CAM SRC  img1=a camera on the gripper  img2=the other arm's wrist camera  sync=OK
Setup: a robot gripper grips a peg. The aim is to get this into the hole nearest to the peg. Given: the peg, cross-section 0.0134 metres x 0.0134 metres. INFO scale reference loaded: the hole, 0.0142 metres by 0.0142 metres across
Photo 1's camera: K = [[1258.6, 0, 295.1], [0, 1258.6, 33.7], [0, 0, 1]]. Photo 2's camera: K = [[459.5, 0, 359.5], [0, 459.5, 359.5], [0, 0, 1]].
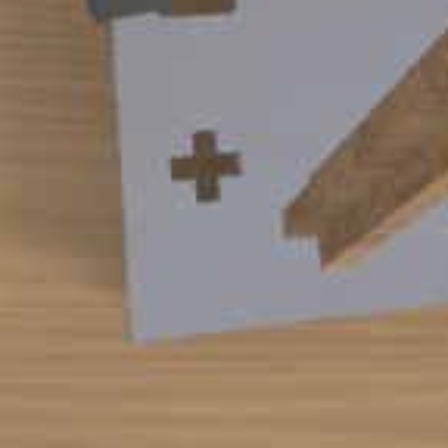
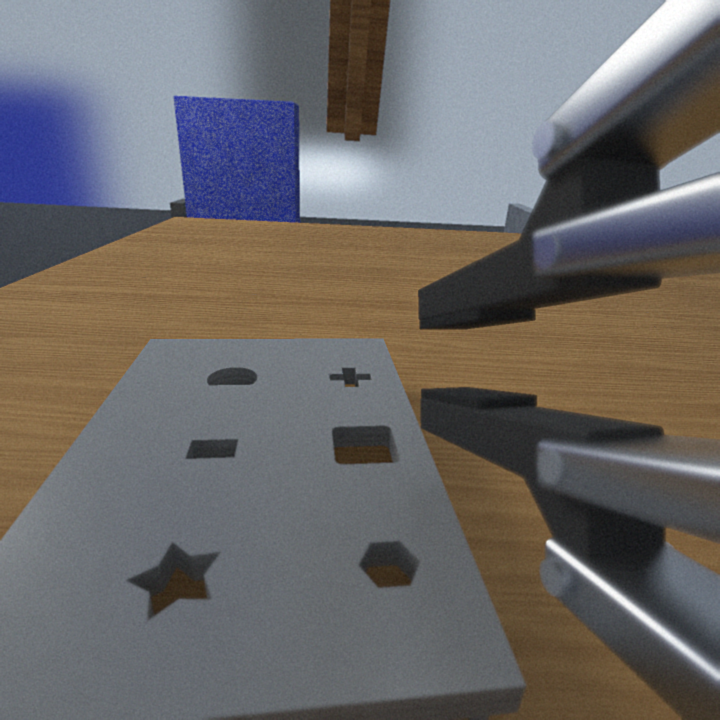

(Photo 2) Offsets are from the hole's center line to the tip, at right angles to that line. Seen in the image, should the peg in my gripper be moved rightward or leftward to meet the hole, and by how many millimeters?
Rightward, 2.6 mm

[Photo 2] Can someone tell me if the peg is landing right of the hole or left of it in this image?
It's landing left of it.

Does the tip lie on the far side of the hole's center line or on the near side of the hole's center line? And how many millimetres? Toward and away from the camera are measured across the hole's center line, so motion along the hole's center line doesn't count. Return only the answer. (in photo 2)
far side, 0.3 mm

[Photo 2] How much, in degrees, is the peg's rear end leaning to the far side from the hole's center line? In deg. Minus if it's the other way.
-21.3

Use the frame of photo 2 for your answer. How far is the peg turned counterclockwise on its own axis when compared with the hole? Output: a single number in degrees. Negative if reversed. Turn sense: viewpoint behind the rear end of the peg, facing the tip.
-2.2

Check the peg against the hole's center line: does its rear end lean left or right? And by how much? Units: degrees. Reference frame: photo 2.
right, 2.1°
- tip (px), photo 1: (328, 222)
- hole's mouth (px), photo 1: (205, 166)
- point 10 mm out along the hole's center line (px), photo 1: (216, 171)
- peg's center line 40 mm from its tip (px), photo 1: (418, 142)
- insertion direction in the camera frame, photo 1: [-0.27, 0.00, 0.96]
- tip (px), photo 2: (351, 131)
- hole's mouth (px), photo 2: (350, 376)
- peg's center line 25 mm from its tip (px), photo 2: (358, 18)
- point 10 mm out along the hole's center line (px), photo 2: (351, 349)
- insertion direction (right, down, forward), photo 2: [-0.05, 0.90, 0.43]
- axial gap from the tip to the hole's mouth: 74.9 mm
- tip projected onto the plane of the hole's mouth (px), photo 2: (343, 376)
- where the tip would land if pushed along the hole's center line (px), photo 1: (218, 168)
